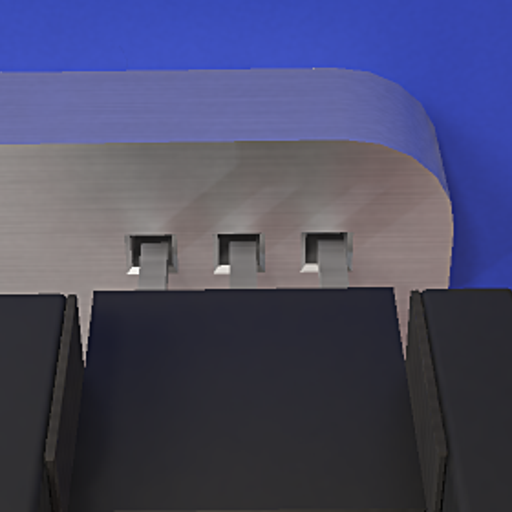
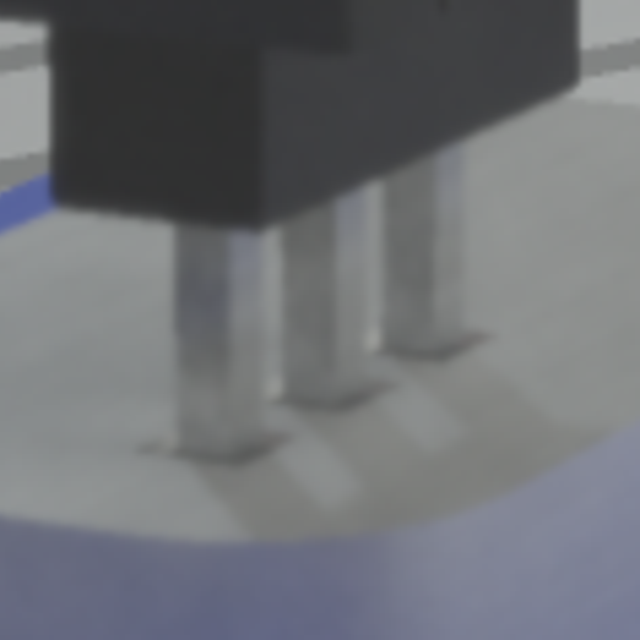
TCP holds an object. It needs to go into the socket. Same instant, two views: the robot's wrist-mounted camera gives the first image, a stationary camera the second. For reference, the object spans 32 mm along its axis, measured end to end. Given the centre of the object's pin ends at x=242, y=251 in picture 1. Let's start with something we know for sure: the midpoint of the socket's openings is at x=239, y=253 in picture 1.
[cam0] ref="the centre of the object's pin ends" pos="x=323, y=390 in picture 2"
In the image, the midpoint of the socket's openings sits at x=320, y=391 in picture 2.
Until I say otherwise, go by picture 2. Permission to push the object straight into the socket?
Yes. It's lined up and straight, so push it straight in.
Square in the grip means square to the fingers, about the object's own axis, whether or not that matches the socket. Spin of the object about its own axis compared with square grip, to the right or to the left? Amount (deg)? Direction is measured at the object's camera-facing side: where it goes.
0°
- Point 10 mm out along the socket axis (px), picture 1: x=240, y=332
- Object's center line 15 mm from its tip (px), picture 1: x=244, y=375
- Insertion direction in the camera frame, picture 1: [0.00, -0.53, 0.85]
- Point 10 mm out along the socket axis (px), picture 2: x=320, y=133
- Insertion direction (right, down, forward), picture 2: [0.04, 0.91, 0.41]
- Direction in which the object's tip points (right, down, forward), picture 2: [0.04, 0.91, 0.41]
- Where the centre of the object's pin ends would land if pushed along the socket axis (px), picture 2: x=323, y=394
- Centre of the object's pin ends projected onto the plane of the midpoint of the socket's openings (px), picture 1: x=242, y=250
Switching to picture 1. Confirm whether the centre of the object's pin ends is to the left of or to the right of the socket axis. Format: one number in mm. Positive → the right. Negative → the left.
0.3
